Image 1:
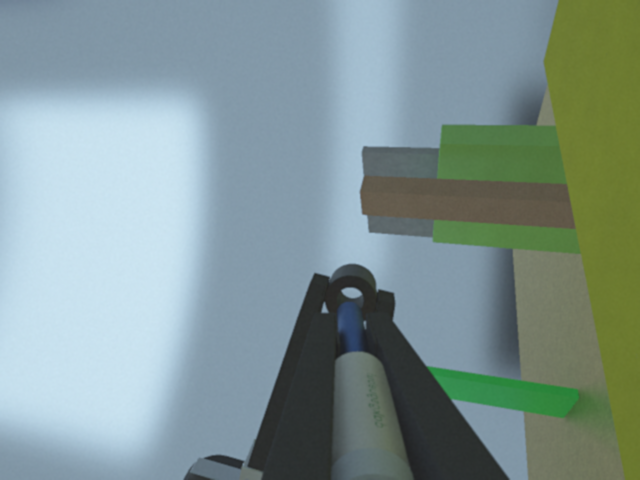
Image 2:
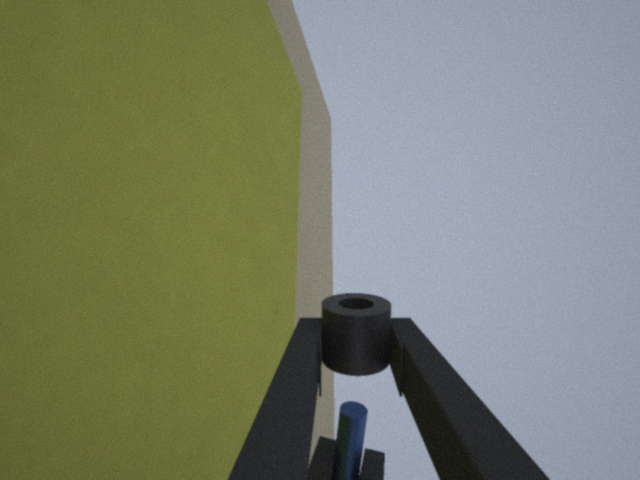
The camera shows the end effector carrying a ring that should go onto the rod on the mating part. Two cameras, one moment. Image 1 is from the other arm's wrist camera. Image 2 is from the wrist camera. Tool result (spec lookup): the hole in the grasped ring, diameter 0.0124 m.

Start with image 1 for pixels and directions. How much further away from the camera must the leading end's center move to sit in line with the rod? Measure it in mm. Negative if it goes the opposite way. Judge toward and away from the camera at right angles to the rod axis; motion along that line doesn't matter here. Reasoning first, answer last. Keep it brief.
Image 1: leading end at (350, 300), rod at (349, 313)
Image 2: leading end at (355, 359), rod at (353, 409)
Let g be the gap along the axis, d the offset away from image 1's camera, and s the offset to the right in image 1
s ≈ 1.2 mm
In image 1 it looks 6.0 mm out along the axis: 0.36 g - 0.93 d + 0.01 s = 6.0
In image 2 it looks 16.6 mm out along the axis: 0.84 g - 0.54 d + 0.12 s = 16.6
Solving: g = 20.6 mm, d = 1.5 mm
Answer: -1.5
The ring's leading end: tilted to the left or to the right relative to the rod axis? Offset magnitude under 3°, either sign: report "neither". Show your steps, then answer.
Leading end at (350, 300)
20 mm back along its center line: (352, 287)
If it were straight, that would be at (348, 287)
The difference has a component of 4.0 px to the right
At about 1.96 px/mm, that's 4.0 / 1.96 = 2.0 mm
Its rear end leans asin(2.0 / 20) = 6° that way, so its leading end points to the left
Answer: Left
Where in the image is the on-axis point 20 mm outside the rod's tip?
(347, 298)
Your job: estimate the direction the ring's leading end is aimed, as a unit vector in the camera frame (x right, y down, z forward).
[-0.12, 0.20, -0.97]
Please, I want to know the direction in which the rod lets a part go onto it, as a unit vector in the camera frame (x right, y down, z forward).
[-0.02, 0.20, -0.98]
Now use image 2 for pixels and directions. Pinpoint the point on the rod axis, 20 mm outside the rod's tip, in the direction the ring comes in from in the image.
(359, 360)
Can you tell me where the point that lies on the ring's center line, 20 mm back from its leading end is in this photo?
(356, 306)
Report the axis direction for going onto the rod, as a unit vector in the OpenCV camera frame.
[-0.09, 0.97, 0.21]
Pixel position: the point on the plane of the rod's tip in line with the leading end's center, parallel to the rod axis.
(349, 410)
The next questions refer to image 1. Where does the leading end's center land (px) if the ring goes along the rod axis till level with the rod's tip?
(352, 316)
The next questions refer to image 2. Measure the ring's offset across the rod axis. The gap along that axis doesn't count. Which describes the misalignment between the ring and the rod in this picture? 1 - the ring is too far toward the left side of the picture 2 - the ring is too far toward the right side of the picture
1
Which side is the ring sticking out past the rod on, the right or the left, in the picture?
left
